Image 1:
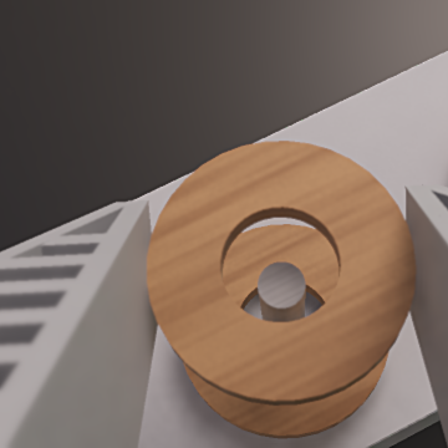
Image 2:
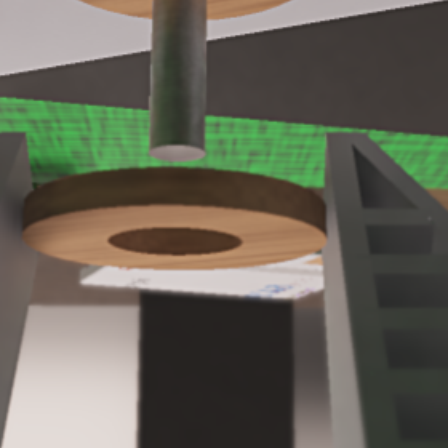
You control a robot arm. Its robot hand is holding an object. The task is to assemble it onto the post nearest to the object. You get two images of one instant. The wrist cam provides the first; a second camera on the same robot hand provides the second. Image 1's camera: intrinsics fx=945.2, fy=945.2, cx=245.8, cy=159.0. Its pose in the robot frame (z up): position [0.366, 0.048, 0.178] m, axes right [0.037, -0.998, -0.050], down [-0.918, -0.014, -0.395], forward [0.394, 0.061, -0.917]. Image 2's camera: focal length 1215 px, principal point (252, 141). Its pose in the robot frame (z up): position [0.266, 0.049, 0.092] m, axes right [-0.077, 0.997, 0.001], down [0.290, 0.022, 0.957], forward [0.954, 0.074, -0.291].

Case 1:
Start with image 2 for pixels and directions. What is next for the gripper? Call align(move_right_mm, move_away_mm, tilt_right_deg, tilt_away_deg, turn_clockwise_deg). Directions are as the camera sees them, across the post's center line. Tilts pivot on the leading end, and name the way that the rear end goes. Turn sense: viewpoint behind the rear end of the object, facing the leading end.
align(0.0, 0.1, 0, 0, 0)
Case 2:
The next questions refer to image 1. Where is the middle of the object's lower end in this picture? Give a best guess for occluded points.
(280, 272)
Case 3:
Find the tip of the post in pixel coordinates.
(281, 284)
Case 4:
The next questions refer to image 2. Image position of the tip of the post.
(177, 153)
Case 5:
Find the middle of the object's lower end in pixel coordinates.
(176, 206)
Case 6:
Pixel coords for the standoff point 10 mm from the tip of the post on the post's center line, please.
(175, 238)
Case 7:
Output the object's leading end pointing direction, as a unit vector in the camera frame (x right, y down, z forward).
[0.00, -0.96, 0.29]
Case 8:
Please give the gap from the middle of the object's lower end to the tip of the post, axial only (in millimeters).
6.3 mm
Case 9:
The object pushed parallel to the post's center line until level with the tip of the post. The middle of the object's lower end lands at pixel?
(177, 153)
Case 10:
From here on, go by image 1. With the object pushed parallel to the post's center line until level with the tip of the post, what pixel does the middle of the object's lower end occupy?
(281, 285)
